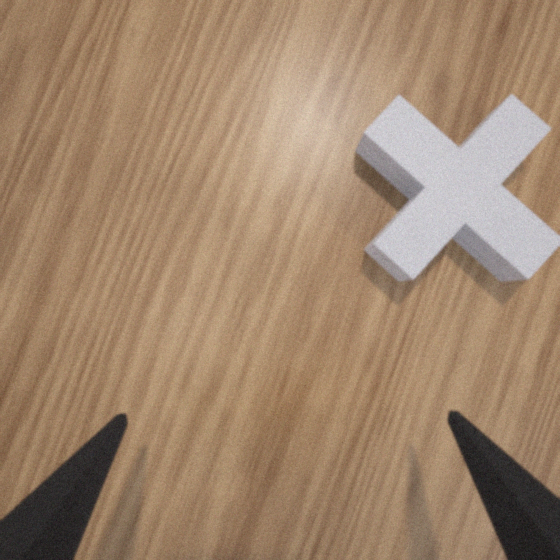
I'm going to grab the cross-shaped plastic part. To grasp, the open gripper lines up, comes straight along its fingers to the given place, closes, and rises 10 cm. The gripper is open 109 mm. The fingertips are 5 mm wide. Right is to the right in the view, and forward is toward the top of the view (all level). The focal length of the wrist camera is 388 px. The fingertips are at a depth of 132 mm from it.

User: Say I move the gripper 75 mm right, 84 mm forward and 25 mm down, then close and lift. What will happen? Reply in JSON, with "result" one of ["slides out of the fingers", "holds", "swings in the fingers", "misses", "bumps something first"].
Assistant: {"result": "holds"}

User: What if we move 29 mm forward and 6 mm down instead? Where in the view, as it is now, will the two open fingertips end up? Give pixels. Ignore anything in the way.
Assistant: [136, 330] and [438, 326]

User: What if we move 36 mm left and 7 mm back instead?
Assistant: [22, 438] and [341, 435]

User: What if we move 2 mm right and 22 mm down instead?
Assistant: [154, 401] and [429, 398]
